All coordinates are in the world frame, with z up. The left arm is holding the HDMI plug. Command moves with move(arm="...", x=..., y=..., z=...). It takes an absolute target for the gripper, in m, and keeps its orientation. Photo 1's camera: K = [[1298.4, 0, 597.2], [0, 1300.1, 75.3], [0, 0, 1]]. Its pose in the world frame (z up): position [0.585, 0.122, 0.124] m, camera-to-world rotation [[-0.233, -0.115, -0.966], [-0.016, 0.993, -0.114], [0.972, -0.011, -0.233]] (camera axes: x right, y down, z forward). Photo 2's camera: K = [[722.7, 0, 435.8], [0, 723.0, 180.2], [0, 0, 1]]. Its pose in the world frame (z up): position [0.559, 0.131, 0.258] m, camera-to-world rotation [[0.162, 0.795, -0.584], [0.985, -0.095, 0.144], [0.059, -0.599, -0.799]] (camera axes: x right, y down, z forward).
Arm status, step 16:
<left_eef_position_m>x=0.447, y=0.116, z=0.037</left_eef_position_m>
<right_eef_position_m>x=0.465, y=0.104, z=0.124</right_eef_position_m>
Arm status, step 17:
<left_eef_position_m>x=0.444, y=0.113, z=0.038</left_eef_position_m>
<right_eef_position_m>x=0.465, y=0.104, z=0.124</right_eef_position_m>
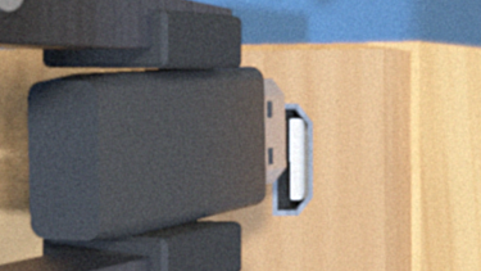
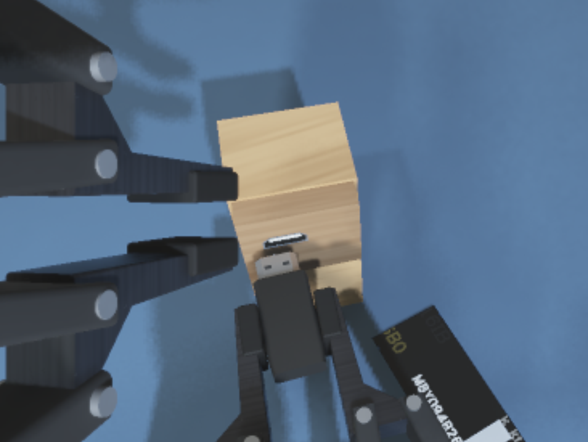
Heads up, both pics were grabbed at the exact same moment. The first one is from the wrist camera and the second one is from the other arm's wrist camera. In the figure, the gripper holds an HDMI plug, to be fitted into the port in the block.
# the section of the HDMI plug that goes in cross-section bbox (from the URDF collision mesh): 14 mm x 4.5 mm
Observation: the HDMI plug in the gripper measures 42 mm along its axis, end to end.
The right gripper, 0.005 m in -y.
move(arm="right", x=0.465, y=0.099, z=0.124)
